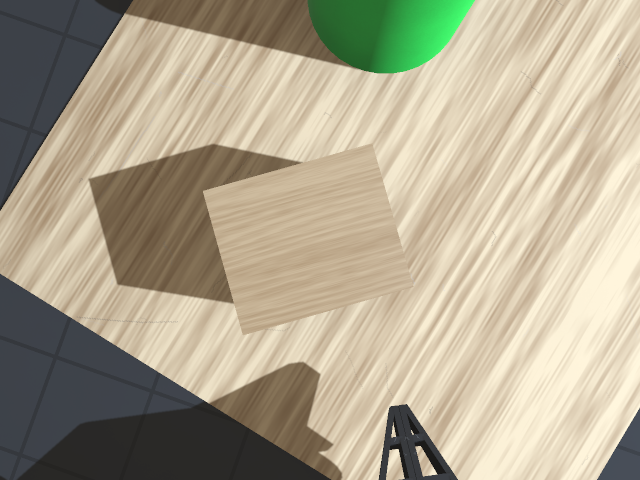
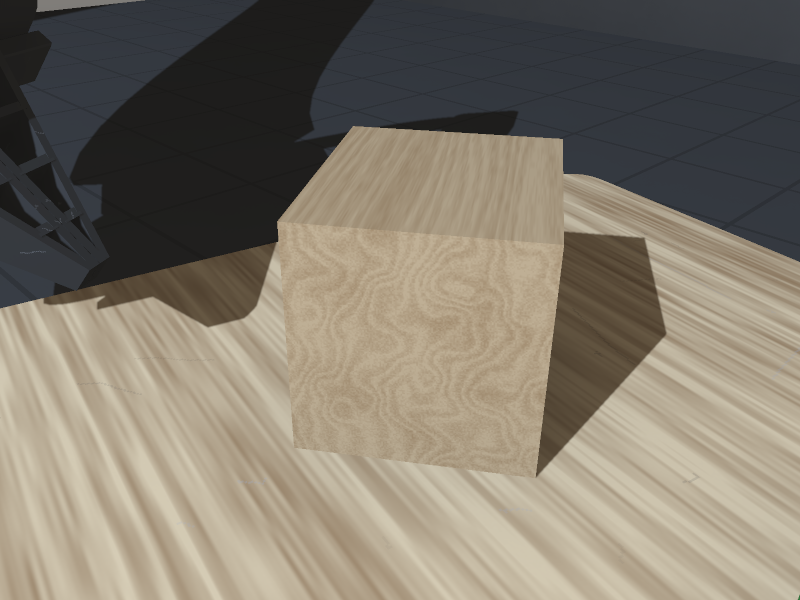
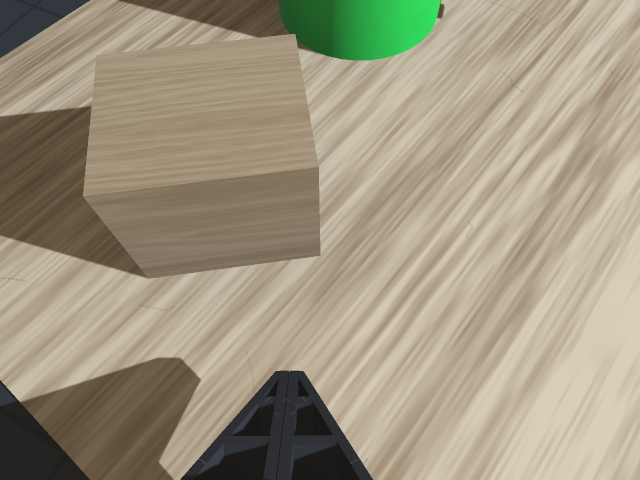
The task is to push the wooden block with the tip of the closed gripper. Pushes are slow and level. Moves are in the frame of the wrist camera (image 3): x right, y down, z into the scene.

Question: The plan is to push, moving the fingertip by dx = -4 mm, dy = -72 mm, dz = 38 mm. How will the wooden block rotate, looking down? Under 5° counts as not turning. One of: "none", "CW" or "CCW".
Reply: CCW

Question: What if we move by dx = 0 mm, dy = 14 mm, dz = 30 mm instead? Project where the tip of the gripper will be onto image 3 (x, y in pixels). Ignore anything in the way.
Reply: [295, 396]

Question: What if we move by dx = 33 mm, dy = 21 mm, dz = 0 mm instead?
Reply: [405, 456]

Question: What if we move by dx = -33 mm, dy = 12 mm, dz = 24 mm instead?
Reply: [196, 398]

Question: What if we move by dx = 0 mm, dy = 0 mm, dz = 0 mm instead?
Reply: [290, 383]

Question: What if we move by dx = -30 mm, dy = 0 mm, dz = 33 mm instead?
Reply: [212, 355]

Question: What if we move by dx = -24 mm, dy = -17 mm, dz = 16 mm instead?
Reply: [218, 314]
